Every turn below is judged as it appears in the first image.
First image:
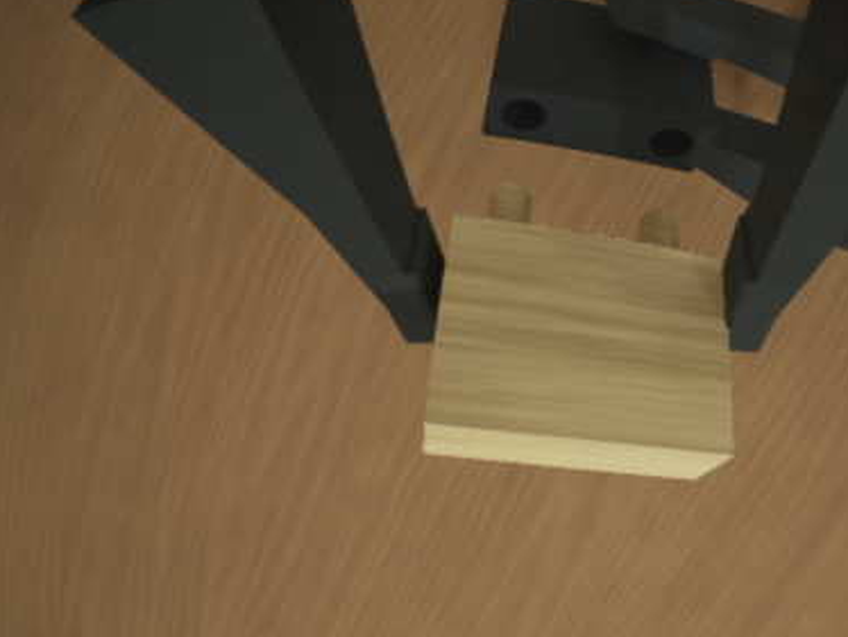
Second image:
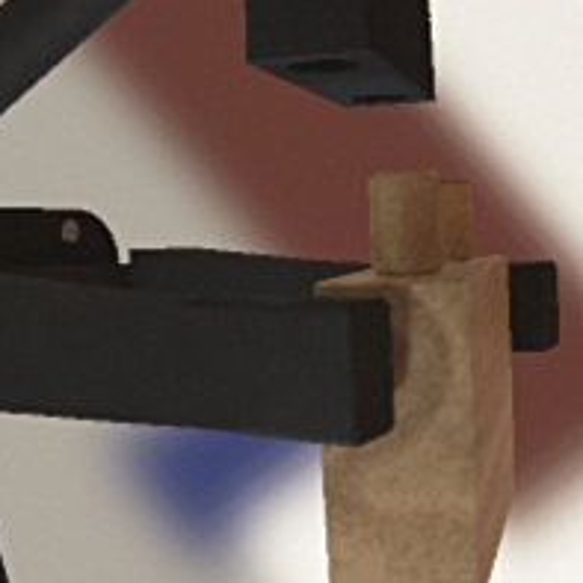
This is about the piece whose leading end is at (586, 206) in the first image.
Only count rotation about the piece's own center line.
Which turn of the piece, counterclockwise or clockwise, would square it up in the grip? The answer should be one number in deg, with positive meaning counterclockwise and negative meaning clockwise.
15
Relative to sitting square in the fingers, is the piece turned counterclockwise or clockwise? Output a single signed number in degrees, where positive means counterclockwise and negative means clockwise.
-15
